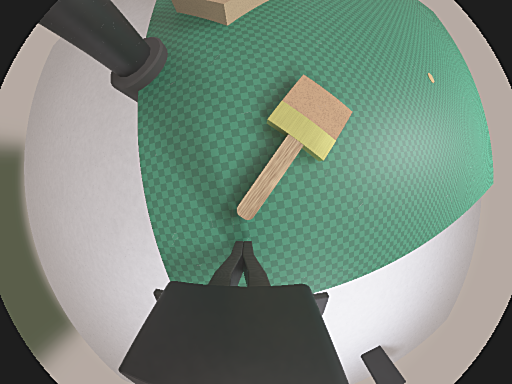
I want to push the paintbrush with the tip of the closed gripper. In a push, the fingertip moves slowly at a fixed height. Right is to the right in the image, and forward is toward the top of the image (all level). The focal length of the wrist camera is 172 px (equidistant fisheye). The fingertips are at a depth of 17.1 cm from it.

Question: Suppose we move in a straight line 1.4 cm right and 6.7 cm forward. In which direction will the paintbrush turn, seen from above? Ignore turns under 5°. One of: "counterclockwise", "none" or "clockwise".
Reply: clockwise
